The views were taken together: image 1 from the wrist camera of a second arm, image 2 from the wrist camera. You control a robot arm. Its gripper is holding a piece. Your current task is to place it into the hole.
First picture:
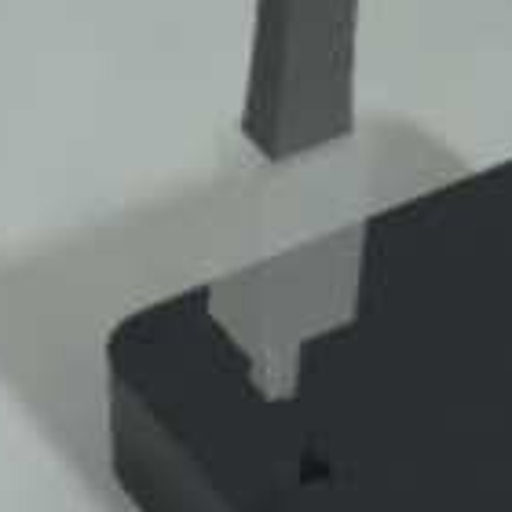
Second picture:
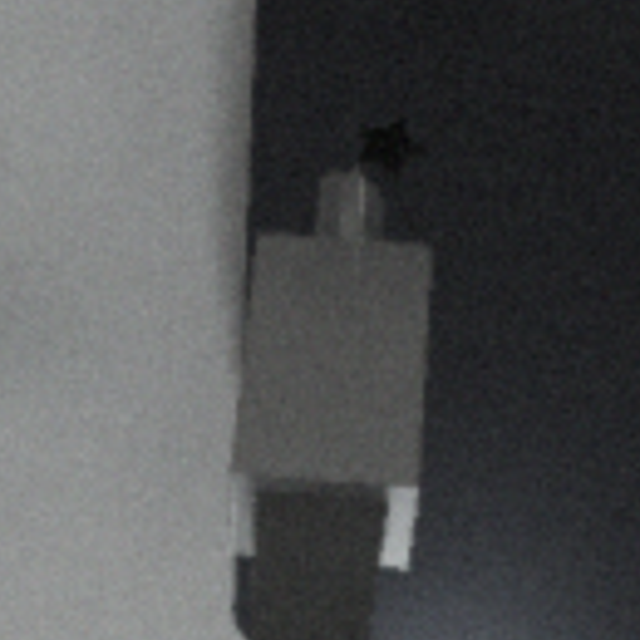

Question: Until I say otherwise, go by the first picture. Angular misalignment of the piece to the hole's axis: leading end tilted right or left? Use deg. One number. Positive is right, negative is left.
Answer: -2

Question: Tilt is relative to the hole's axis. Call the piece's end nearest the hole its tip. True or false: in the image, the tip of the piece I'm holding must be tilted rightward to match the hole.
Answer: True

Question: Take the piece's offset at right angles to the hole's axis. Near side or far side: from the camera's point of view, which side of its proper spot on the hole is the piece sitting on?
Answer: Far side

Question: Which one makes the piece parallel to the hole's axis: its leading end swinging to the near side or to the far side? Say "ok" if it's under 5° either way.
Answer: ok

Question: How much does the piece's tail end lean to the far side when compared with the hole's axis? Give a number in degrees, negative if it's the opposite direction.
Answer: -2

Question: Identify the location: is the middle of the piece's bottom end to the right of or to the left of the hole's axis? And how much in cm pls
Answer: 0.35 cm left

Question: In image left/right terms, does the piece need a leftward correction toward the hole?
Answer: No
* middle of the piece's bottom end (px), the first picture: (274, 391)
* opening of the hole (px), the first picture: (311, 465)
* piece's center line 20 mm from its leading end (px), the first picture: (291, 193)
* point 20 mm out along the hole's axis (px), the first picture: (324, 275)
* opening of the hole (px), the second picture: (387, 148)
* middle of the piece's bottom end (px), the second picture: (349, 182)
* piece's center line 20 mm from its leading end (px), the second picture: (326, 442)
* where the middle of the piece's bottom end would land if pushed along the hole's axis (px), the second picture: (356, 105)
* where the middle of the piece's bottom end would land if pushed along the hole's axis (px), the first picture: (271, 454)

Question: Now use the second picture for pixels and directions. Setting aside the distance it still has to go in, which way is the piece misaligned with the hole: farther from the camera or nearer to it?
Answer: Nearer

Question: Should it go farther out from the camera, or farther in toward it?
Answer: Farther out from the camera, 3.0 mm.
